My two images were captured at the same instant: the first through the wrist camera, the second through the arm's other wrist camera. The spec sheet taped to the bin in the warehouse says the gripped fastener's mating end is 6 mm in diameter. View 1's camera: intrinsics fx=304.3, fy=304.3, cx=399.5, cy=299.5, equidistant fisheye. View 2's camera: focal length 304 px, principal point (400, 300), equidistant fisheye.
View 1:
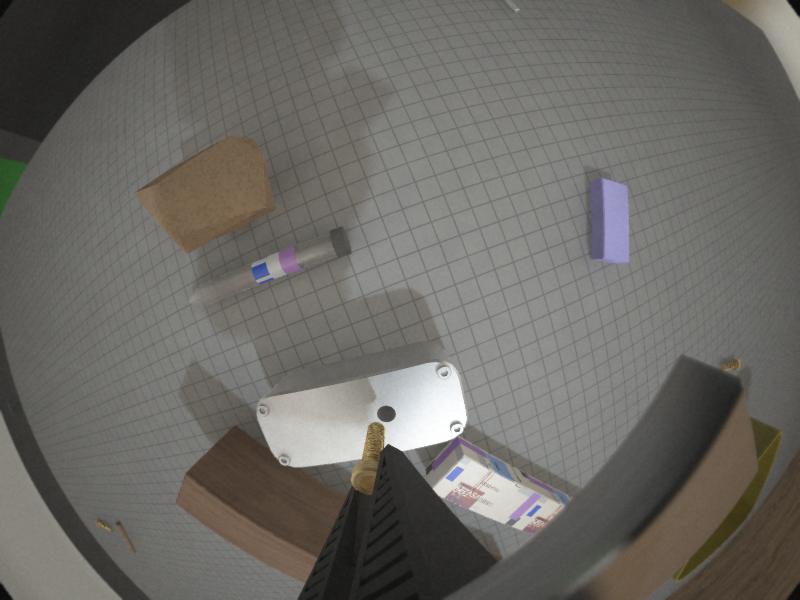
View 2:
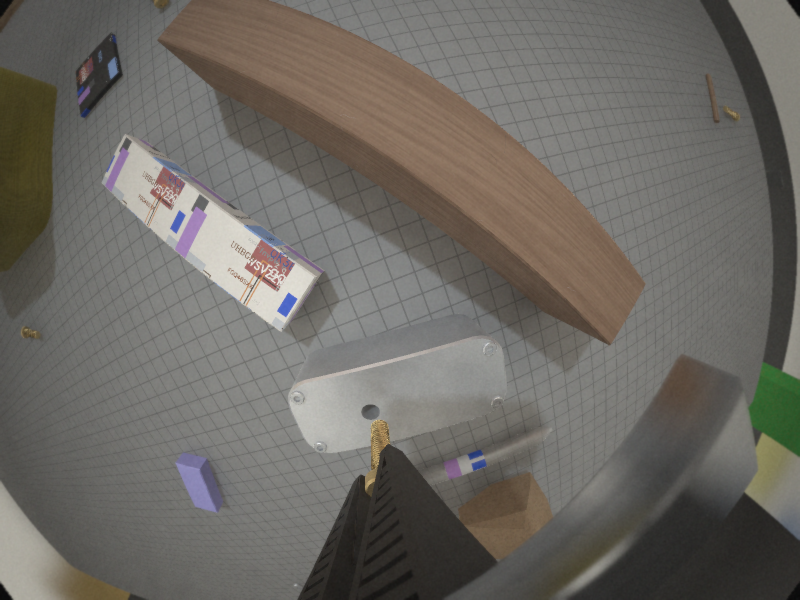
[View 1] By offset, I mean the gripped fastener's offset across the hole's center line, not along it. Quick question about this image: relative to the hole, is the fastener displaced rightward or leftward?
It's displaced leftward.

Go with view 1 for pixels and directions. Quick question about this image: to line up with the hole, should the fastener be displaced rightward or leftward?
It should be displaced rightward.

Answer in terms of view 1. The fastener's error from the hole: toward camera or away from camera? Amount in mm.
Away from camera, 1 mm.

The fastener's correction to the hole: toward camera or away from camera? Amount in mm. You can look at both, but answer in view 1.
Toward camera, 1 mm.
